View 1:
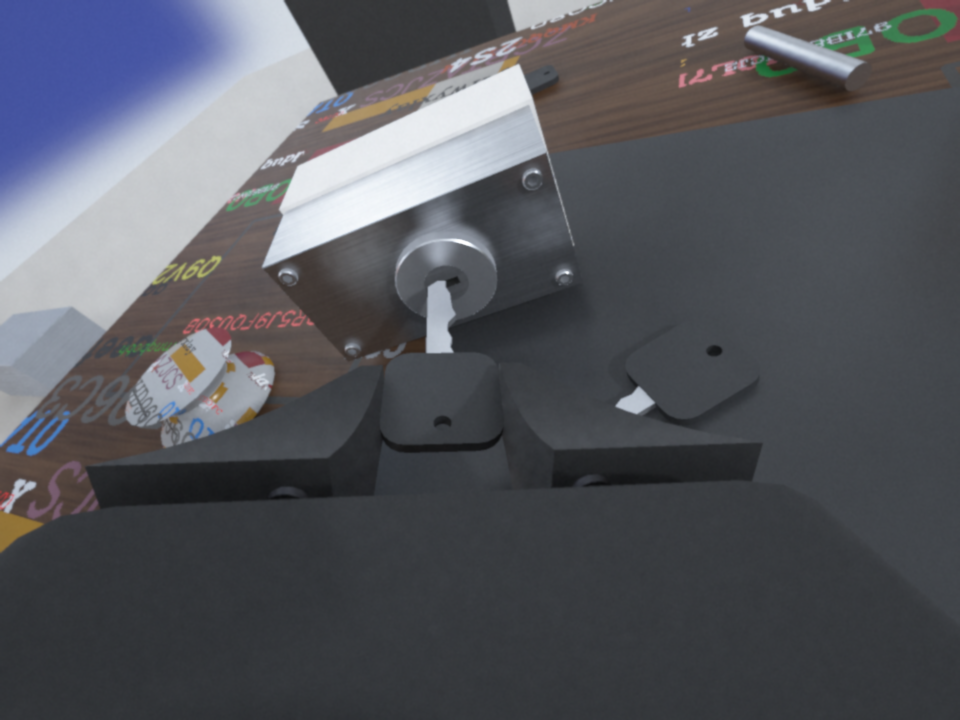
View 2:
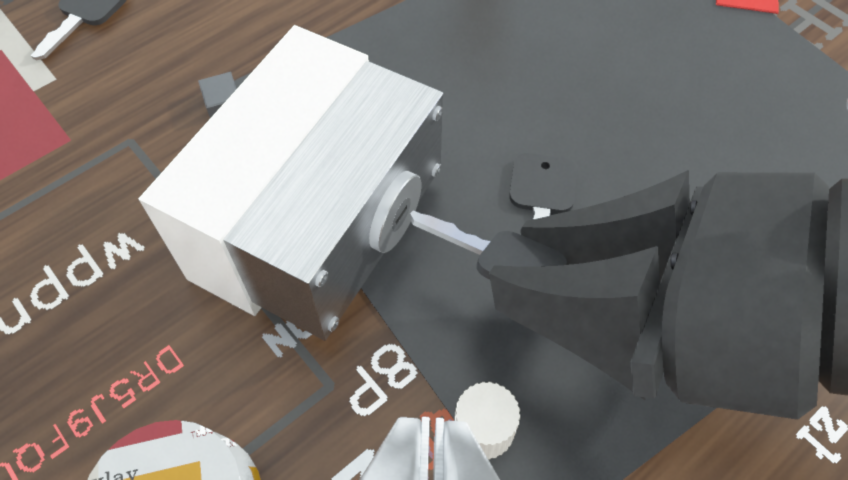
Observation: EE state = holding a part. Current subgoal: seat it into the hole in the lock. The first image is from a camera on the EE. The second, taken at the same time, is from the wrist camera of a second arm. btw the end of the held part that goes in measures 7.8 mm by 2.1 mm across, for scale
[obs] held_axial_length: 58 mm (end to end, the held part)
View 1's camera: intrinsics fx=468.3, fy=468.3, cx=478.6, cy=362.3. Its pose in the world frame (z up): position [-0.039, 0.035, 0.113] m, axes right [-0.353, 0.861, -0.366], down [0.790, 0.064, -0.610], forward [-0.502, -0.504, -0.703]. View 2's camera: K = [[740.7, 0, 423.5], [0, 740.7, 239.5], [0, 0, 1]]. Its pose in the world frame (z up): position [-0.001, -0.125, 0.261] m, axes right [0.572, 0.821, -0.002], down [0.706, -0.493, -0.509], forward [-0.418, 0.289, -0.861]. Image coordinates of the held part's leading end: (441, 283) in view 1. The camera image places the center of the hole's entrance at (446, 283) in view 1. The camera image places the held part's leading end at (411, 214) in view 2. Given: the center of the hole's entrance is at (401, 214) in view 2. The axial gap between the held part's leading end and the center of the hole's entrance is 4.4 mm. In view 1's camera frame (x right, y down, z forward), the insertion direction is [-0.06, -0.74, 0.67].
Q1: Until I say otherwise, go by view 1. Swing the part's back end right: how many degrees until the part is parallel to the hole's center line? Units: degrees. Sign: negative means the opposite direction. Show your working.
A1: Tip at (441, 283)
50 mm back along its center line: (442, 419)
If it were straight, that would be at (443, 422)
The difference has a component of 1.1 px left
At about 4.48 px/mm, that's 1.1 / 4.48 = 0.2 mm
Its back end leans asin(0.2 / 50) = 0° that way
Answer: 0
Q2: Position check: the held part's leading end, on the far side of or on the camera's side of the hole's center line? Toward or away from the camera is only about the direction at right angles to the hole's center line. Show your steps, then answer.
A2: View 1: tip at (441, 283), hole at (446, 283)
View 2: tip at (411, 214), hole at (401, 214)
Let g be the gap along the axis, d the offset away from view 1's camera, and s the offset to the right in view 1
s ≈ -1.6 mm
In view 1 it looks 0.0 mm out along the axis: 0.62 g + 0.79 d + 0.01 s = 0.0
In view 2 it looks 3.2 mm out along the axis: 0.96 g + 0.18 d + 0.23 s = 3.2
Solving: g = 4.4 mm, d = -3.4 mm
Answer: camera's side
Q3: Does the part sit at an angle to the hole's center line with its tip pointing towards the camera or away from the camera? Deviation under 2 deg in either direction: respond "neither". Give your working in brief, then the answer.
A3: If it were straight, the part would be seen about 38° from end-on
It's seen about 37° from end-on
Its back end leans 38 - 37 = 1° towards the camera, so its tip points away from the camera
Answer: neither
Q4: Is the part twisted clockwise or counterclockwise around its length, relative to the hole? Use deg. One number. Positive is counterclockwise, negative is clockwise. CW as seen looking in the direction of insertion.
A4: -24
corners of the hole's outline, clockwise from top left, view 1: (432, 285), (457, 275), (460, 282), (436, 291)
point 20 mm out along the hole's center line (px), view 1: (447, 328)
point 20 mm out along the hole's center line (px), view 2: (449, 237)
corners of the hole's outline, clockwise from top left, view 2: (406, 204), (407, 208), (395, 225), (395, 221)
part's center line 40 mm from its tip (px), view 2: (511, 258)
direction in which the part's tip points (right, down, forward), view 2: [-0.88, -0.40, 0.27]
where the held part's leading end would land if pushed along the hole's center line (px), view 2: (400, 209)
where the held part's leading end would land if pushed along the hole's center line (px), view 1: (441, 275)
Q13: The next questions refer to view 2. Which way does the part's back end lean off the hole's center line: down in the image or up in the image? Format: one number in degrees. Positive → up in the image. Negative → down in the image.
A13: 1
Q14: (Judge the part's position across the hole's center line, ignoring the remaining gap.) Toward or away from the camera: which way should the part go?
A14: Away from the camera
